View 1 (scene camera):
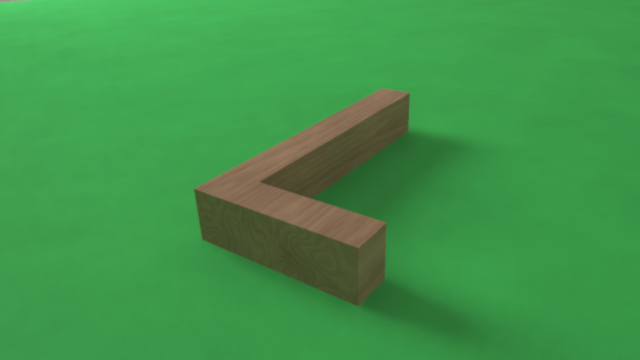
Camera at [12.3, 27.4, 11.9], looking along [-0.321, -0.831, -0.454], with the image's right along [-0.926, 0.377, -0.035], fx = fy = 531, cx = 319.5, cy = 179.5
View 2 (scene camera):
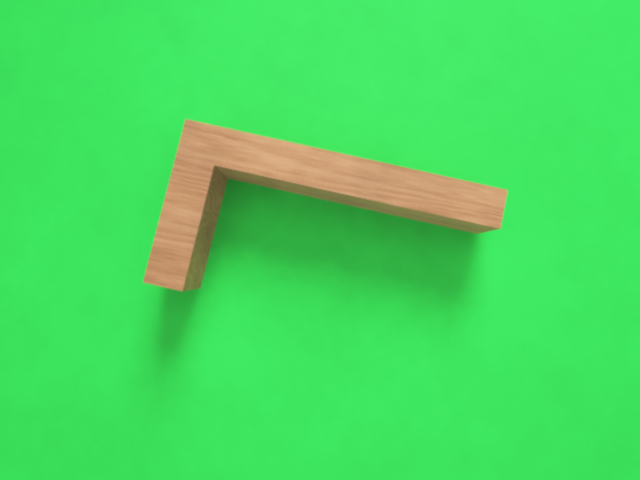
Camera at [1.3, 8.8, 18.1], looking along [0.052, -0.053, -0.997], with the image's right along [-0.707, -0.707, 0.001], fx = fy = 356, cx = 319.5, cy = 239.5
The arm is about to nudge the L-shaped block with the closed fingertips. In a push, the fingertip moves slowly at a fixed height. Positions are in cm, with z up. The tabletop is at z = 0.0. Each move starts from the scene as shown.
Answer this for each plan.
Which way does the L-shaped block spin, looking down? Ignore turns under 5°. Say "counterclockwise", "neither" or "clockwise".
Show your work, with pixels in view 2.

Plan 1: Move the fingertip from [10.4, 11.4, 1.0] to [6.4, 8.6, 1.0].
Center of mass: [297, 192]
Path: [150, 172] to [249, 188]
Looking along the push, its line passes 0.2 cm right of the center of mass.
That leaves almost no lever to turn it.
Answer: neither

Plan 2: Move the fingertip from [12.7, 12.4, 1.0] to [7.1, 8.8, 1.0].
Center of mass: [297, 192]
Path: [104, 152] to [235, 181]
Looking along the push, its line passes 0.1 cm right of the center of mass.
That leaves almost no lever to turn it.
Answer: neither

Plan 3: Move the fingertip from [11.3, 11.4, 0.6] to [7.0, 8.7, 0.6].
Center of mass: [297, 192]
Path: [140, 161] to [240, 183]
Looking along the push, its line passes 0.1 cm right of the center of mass.
That leaves almost no lever to turn it.
Answer: neither

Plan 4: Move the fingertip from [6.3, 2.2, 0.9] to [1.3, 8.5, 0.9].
Center of mass: [297, 192]
Path: [343, 100] to [323, 261]
Looking along the push, its line passes 1.6 cm left of the center of mass.
Pushing on the left turns it clockwise.
Answer: clockwise

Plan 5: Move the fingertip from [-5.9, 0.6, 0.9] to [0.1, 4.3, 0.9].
Center of mass: [297, 192]
Path: [546, 251] to [402, 217]
The line of the push goes through the center of mass.
That leaves almost no lever to turn it.
Answer: neither

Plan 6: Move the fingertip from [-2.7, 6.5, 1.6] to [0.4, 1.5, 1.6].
Center of mass: [297, 192]
Path: [417, 291] to [442, 169]
Looking along the push, its line passes 6.5 cm right of the center of mass.
Pushing on the right turns it counterclockwise.
Answer: counterclockwise

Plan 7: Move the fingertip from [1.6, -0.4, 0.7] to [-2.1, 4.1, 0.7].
Center of mass: [297, 192]
Path: [446, 131] to [436, 247]
Looking along the push, its line passes 7.0 cm left of the center of mass.
Pushing on the left turns it clockwise.
Answer: clockwise

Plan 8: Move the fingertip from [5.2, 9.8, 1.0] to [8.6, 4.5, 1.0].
Center of mass: [297, 192]
Path: [247, 221] to [276, 100]
Looking along the push, its line passes 2.1 cm left of the center of mass.
Pushing on the left turns it clockwise.
Answer: clockwise
